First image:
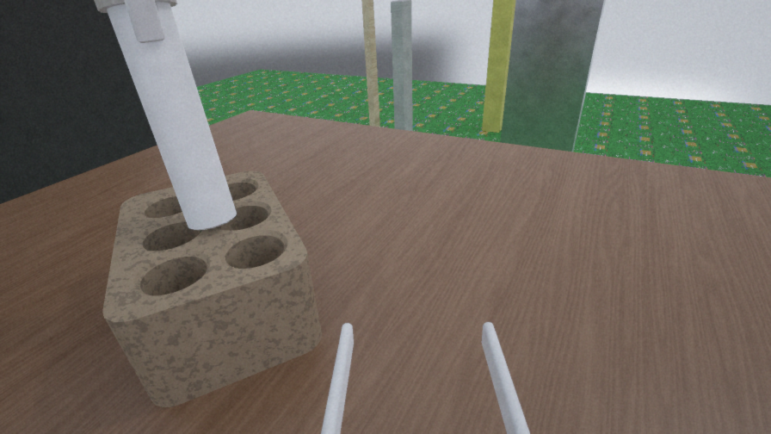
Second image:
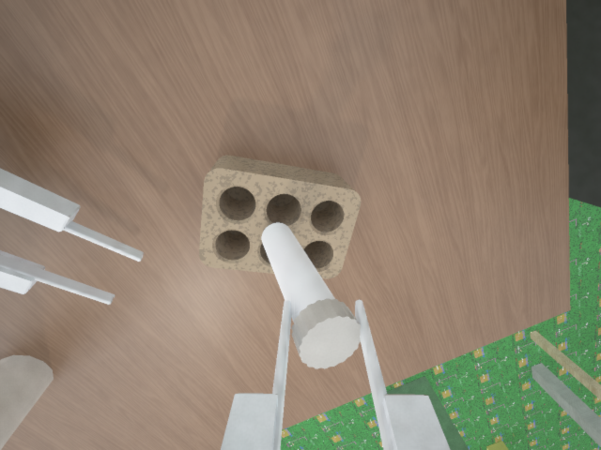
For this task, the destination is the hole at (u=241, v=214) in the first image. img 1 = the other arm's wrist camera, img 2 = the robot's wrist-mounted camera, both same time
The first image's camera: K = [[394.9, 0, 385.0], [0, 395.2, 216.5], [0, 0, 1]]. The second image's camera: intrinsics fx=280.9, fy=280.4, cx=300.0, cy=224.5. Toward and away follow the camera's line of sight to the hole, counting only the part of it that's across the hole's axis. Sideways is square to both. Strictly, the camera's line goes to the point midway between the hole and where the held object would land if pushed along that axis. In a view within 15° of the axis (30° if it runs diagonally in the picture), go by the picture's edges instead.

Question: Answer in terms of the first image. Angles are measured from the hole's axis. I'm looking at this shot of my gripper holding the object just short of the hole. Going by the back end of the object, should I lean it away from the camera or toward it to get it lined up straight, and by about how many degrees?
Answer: Toward the camera, 9.7°
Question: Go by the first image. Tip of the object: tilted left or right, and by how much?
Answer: Right by 1.7°
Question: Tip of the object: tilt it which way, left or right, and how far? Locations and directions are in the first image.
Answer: 1.7° to the left
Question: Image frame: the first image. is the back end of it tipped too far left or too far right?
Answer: left
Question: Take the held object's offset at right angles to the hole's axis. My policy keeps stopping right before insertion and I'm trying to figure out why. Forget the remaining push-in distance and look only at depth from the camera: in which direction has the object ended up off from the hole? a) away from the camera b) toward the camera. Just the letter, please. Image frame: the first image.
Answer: b
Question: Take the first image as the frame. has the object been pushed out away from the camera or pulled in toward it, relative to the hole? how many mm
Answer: pulled in toward the camera, 3 mm
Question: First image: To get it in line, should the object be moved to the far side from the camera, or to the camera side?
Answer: To the far side from the camera, 3 mm.
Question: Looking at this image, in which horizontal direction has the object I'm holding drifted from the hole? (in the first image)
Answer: To the left.
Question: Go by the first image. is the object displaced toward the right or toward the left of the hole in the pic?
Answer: toward the left
